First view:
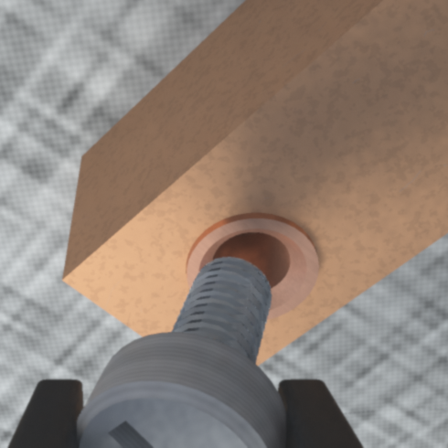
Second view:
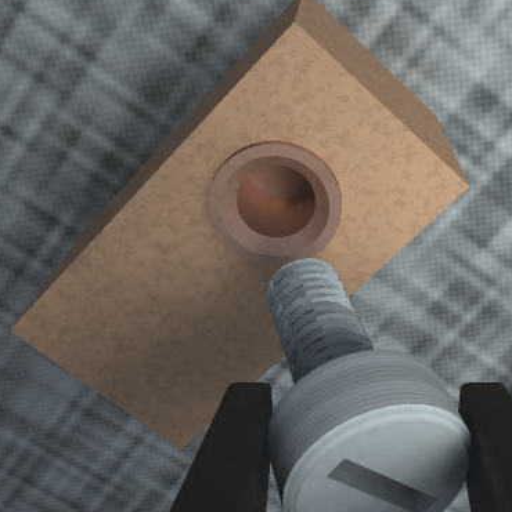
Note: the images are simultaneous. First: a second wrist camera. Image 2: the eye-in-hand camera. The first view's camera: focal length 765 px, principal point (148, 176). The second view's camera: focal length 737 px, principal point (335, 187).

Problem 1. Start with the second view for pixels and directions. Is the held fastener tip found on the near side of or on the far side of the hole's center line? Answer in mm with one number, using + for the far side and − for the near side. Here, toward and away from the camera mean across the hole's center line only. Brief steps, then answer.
The second view: tip at (302, 288), hole at (275, 207)
The first view: tip at (233, 289), hole at (252, 272)
Let g be the gap along the axis, d the offset away from the second view's camera, and s the offset to the right in the second view
s ≈ 5.0 mm
In the second view it looks 9.7 mm out along the axis: 0.4 g + 0.91 d - 0.05 s = 9.7
In the first view it looks 1.7 mm out along the axis: 0.63 g - 0.73 d - 0.26 s = 1.7
Solving: g = 11.5 mm, d = 5.9 mm
So: 5.9

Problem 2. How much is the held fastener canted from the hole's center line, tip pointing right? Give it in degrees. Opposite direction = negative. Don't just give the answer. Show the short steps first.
Tip at (302, 288)
30 mm back along its center line: (378, 472)
If it were straight, that would be at (290, 450)
The difference has a component of 92.2 px right
At about 10.69 px/mm, that's 92.2 / 10.69 = 8.6 mm
Its tail end leans asin(8.6 / 30) = 17° that way, so its tip points left
So: -17

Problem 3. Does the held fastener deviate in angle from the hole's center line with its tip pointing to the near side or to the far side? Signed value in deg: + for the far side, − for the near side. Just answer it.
-6

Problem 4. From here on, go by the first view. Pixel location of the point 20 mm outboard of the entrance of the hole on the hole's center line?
(271, 377)

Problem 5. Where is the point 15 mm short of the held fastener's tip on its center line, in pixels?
(208, 361)

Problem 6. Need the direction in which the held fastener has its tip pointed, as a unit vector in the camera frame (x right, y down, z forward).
[0.28, -0.39, 0.88]

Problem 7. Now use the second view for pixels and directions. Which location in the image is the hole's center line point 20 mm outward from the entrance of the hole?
(262, 275)

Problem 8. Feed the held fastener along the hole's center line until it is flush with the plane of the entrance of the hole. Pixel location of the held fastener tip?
(305, 248)

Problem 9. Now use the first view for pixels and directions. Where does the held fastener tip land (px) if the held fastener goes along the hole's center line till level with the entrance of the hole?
(225, 235)

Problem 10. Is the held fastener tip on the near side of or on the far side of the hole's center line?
near side
